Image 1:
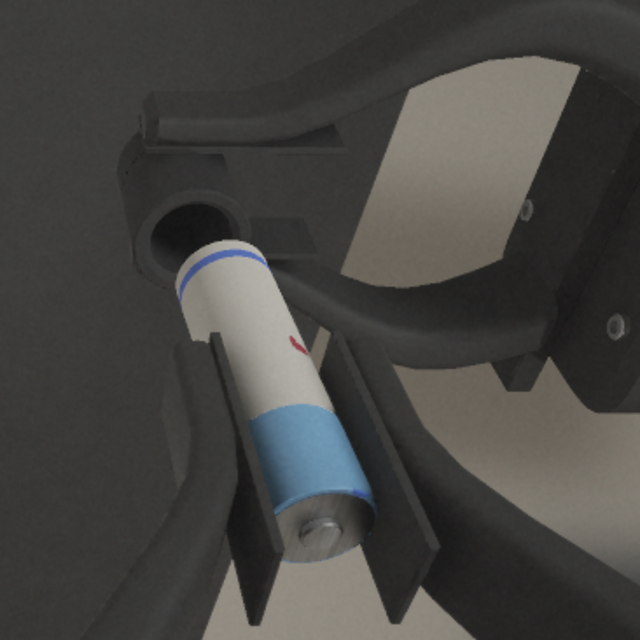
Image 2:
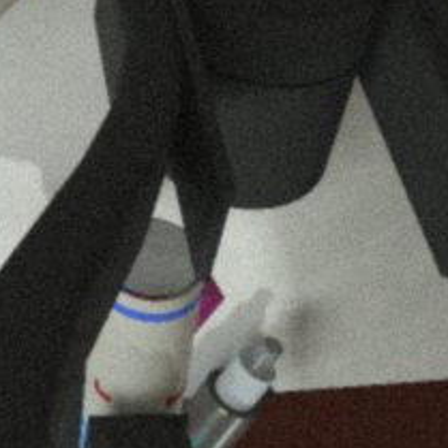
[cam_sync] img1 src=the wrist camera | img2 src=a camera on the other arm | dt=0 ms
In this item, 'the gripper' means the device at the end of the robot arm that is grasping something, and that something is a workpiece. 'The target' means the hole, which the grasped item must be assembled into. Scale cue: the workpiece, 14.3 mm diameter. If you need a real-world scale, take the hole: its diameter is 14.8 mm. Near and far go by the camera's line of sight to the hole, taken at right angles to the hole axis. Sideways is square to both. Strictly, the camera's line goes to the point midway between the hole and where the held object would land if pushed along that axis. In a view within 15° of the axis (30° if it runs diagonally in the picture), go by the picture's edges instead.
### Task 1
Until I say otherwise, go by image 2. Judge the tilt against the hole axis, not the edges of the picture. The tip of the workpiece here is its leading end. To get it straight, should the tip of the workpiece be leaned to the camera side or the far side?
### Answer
Lean it 2° to the camera side.
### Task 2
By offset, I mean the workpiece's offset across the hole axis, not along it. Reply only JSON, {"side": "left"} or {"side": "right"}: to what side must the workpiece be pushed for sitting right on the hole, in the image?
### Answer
{"side": "right"}
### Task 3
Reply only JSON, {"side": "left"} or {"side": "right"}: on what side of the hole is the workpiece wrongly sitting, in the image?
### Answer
{"side": "left"}
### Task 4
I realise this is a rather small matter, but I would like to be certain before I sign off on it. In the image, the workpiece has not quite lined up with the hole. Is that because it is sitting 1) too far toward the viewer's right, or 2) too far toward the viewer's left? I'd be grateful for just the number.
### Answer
2
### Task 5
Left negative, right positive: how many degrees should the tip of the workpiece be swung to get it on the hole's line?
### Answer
3°
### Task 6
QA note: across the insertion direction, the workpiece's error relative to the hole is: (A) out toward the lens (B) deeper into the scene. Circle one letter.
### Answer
A
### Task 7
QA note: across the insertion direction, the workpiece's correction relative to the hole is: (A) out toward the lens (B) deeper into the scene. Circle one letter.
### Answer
B
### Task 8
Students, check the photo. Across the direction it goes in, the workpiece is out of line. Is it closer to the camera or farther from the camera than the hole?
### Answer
Closer
